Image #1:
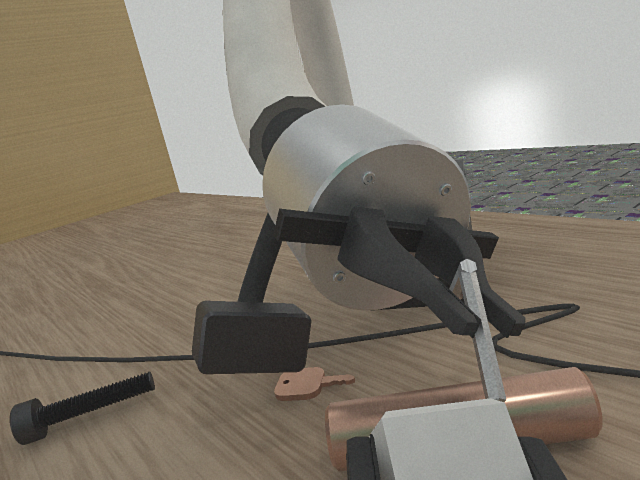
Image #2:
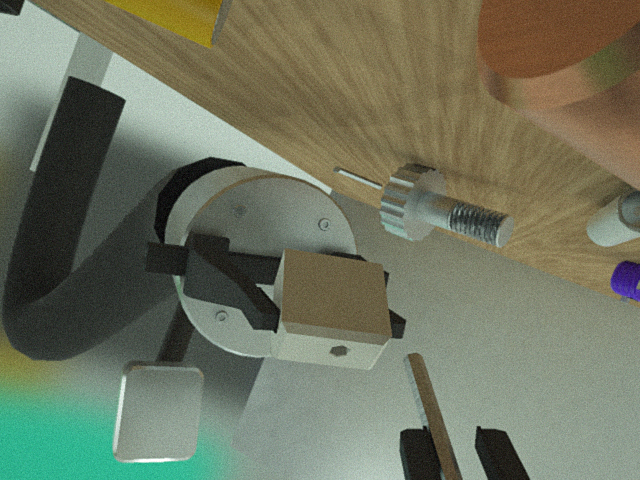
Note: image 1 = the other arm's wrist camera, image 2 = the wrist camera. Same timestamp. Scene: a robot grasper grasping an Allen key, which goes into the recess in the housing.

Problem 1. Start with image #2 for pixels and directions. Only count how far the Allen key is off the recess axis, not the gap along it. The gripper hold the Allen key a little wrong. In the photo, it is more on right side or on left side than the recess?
Right side
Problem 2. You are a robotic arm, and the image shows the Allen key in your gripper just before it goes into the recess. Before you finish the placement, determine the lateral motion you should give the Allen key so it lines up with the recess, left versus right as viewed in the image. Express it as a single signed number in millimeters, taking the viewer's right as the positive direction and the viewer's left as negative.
-18.6 mm
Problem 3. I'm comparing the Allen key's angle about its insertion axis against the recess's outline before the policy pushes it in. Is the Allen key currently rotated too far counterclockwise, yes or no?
No.
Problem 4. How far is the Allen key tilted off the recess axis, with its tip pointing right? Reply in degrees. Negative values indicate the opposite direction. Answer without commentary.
-8
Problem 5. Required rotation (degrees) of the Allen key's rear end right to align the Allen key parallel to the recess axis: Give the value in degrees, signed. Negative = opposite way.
-8
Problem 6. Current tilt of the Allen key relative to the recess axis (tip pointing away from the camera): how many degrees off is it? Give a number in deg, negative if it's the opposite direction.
-3
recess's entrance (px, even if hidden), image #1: (439, 413)
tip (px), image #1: (496, 402)
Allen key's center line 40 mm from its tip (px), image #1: (466, 272)
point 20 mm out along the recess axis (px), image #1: (417, 337)
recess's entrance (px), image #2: (339, 351)
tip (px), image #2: (412, 357)
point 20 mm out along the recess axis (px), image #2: (343, 425)
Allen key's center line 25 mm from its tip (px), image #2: (442, 454)
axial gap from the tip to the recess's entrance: 2.2 mm
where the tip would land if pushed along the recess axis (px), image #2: (411, 349)
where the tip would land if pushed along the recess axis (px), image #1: (499, 411)
